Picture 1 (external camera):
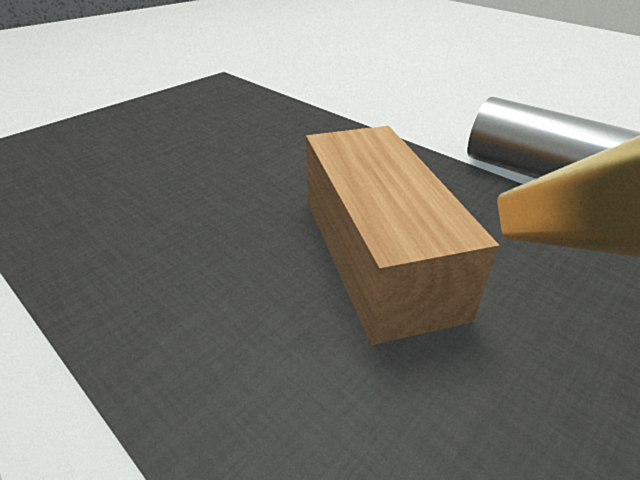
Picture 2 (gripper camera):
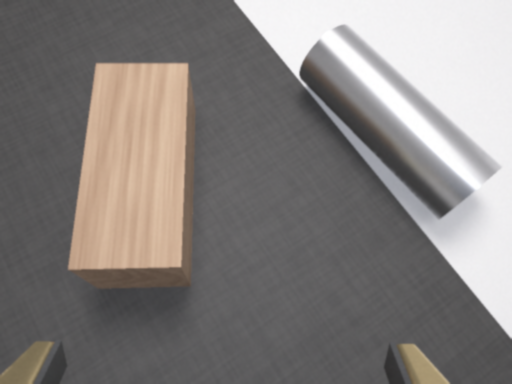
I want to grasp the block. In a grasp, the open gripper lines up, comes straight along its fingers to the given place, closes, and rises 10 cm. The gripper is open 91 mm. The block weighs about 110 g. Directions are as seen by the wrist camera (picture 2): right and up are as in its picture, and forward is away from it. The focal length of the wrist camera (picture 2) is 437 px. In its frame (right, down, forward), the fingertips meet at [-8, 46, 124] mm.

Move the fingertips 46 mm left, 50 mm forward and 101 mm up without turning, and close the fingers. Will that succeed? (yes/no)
no

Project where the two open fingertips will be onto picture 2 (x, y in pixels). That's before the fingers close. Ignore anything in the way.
[4, 49] and [235, 56]

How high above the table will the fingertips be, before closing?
74 mm

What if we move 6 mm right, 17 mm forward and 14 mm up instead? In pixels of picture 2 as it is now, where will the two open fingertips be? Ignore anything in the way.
[108, 289] and [390, 292]

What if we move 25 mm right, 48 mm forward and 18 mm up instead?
[182, 261] and [412, 264]
